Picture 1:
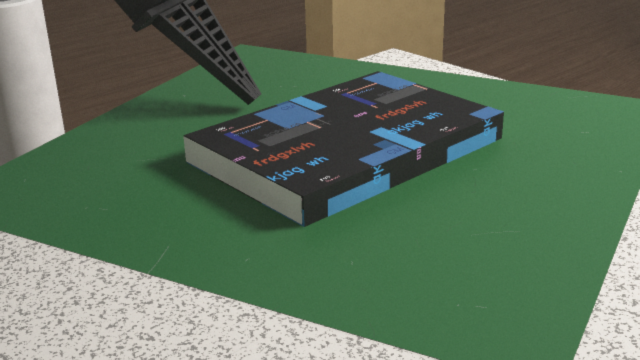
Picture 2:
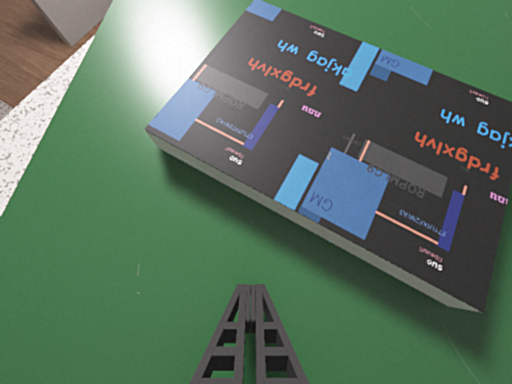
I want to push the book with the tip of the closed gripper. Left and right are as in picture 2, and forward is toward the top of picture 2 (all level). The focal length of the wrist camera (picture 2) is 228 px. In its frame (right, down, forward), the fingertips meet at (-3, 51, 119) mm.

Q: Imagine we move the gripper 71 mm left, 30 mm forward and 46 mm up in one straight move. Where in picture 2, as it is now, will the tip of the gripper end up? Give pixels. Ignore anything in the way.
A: (60, 212)

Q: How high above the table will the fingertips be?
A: 56 mm

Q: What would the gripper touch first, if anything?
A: Nothing

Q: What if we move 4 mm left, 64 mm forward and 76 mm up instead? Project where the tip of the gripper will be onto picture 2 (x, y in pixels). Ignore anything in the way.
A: (239, 76)

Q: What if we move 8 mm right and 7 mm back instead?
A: (267, 304)

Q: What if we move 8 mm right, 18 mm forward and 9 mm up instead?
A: (266, 252)

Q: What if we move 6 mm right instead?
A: (262, 290)
